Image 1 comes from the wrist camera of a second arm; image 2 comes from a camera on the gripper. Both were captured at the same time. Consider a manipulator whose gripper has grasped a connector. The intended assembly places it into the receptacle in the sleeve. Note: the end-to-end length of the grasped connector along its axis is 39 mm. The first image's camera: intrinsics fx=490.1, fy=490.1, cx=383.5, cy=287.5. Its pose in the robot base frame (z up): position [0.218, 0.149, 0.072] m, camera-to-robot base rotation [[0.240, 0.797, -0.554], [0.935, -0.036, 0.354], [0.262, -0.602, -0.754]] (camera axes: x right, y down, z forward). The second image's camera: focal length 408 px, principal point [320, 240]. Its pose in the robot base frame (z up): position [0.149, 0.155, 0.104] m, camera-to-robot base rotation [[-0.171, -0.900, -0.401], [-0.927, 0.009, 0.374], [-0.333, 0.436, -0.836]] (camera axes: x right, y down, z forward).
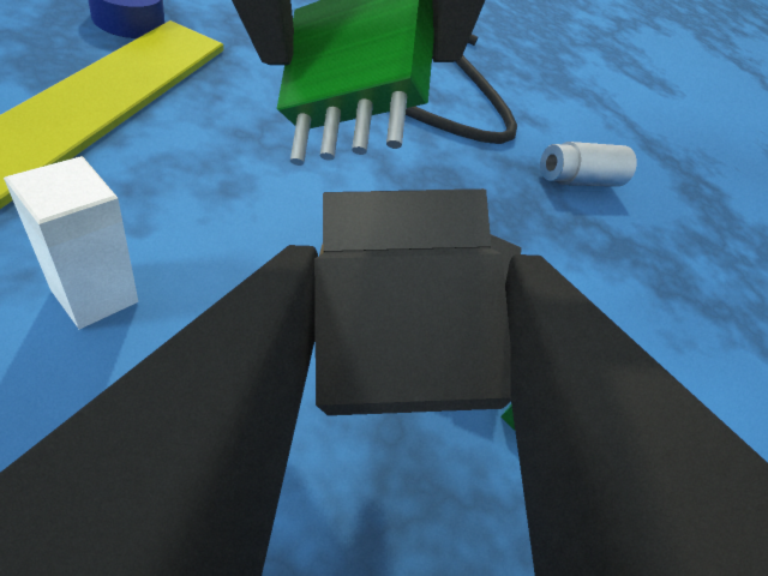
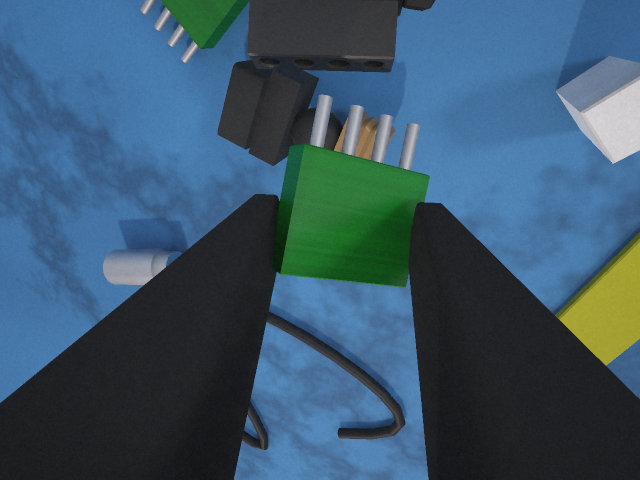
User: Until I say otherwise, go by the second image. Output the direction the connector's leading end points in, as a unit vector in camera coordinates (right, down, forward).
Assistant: [0.19, -0.98, -0.09]

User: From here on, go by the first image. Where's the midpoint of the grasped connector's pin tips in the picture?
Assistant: [343, 153]

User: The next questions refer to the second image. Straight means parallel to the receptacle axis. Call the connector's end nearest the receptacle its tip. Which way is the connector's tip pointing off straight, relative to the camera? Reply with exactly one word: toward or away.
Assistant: toward

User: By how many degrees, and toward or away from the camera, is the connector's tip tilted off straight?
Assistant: 2 degrees, toward the camera.

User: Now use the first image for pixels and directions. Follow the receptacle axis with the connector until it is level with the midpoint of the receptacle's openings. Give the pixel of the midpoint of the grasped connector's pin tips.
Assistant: [344, 199]

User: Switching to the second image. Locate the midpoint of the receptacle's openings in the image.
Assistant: [321, 64]

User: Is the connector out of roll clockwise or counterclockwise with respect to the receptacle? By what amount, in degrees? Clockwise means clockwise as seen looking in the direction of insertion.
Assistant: 29° clockwise

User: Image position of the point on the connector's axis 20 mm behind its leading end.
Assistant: [354, 197]

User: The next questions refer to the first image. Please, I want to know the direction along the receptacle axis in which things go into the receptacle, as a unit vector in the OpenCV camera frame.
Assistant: [0.04, 0.98, -0.22]

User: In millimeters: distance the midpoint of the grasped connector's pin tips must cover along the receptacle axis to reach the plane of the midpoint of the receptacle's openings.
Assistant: 10.4 mm

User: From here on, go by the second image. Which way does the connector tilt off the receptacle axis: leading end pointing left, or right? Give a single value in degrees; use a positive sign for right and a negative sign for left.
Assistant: 8

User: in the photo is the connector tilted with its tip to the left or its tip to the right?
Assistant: right

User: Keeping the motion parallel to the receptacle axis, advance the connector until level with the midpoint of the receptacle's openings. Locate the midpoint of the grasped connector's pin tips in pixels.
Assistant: [374, 65]

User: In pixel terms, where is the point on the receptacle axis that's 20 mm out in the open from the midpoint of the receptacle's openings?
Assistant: [316, 151]

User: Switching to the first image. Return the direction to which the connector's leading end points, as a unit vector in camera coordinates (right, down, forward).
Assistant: [-0.10, 0.96, -0.26]

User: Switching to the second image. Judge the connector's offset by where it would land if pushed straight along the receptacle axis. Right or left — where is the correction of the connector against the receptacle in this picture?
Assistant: Left

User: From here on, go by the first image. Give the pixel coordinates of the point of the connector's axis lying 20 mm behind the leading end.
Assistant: [354, 73]

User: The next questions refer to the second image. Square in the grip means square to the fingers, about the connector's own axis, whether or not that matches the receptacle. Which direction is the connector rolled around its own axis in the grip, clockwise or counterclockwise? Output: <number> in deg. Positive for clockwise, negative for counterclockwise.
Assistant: 28

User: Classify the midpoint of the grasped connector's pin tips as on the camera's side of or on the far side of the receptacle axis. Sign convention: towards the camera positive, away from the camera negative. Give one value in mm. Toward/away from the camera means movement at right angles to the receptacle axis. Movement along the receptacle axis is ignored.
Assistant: 0.2

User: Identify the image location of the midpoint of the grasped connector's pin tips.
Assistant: [372, 111]

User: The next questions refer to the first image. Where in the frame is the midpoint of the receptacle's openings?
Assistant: [403, 198]
